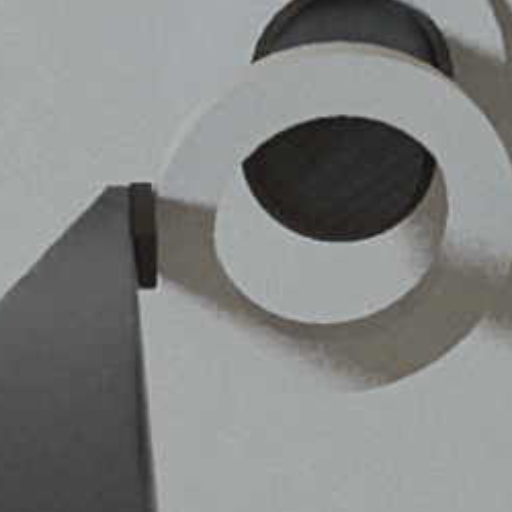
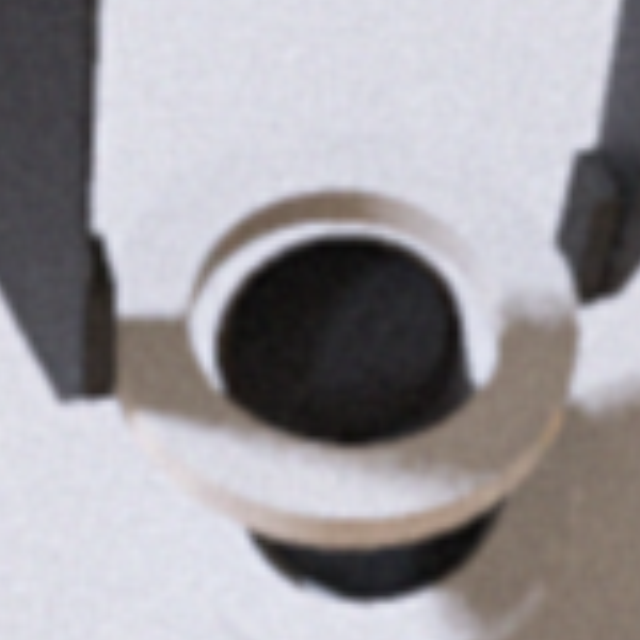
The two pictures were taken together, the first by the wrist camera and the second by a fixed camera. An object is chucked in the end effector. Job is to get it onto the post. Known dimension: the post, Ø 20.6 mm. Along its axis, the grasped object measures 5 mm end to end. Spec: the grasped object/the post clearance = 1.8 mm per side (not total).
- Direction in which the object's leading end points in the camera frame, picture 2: [-0.18, 0.61, 0.77]
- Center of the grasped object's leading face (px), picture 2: [343, 346]
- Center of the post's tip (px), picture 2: [336, 328]
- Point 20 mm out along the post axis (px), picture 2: [303, 195]
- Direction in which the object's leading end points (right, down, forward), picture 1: [-0.03, -0.38, 0.92]
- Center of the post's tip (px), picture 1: [336, 156]
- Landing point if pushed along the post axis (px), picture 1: [332, 198]
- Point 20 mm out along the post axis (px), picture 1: [322, 228]
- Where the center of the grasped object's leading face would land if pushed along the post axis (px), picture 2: [350, 376]

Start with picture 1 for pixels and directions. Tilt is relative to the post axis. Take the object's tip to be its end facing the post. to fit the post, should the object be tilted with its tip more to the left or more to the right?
right

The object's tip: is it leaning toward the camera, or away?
away

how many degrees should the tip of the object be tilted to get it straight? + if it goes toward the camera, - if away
+2°

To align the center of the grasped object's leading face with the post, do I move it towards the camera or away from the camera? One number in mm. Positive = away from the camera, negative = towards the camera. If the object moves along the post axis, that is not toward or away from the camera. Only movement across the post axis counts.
-5
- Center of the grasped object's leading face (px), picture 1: [329, 215]

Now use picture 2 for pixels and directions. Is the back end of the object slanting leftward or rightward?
It slants rightward.

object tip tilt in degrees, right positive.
-12
